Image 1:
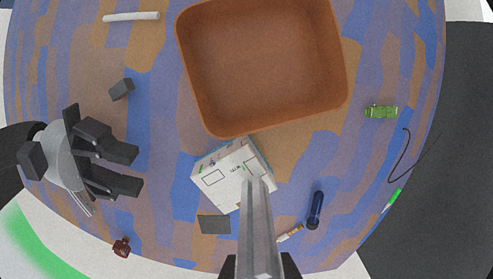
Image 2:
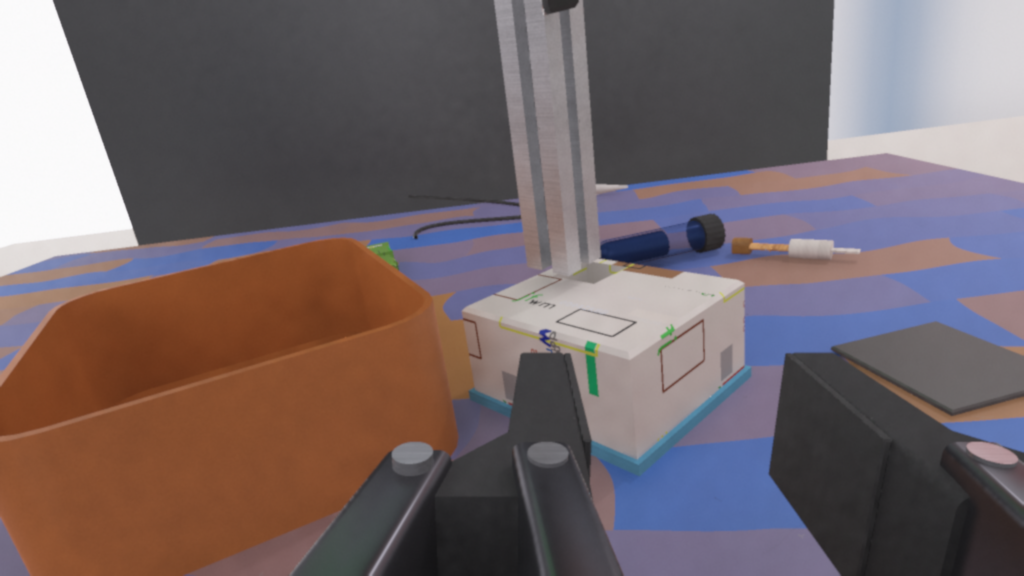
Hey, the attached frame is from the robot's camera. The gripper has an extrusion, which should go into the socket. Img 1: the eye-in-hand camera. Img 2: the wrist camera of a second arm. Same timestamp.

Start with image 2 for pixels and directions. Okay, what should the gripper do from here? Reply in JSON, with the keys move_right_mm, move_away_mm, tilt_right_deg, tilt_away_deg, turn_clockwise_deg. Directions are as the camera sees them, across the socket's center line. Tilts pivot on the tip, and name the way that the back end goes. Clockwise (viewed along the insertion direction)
{"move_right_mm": 9.6, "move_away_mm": 6.5, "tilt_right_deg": -1, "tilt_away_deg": 4, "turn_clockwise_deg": 3}
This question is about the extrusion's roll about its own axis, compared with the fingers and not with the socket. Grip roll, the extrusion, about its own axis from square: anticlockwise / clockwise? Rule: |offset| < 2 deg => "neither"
anticlockwise
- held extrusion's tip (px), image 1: [255, 184]
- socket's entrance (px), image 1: [257, 188]
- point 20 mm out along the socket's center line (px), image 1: [259, 199]
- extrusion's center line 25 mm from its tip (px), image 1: [255, 199]
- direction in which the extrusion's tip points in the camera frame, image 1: [0.03, -0.35, 0.94]
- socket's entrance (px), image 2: [589, 271]
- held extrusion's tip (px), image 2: [564, 262]
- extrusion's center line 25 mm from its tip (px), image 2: [557, 198]
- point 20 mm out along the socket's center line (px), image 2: [585, 222]
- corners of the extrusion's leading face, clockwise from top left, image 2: [527, 266], [559, 249], [600, 257], [568, 276]
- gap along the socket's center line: 7.1 mm
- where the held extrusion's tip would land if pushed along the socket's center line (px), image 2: [565, 279]
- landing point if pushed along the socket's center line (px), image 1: [254, 180]
